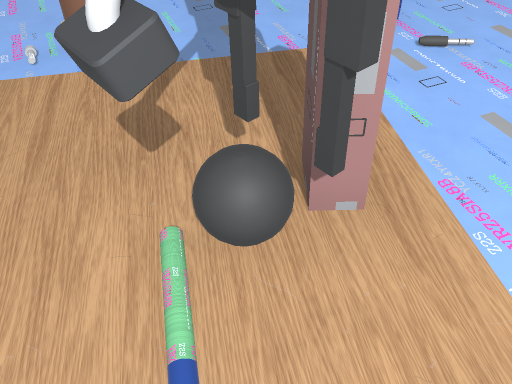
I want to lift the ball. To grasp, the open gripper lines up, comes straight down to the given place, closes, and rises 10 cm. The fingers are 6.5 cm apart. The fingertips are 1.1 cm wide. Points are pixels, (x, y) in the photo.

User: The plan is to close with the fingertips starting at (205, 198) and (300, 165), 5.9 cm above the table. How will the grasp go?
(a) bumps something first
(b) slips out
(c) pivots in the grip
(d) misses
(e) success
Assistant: b
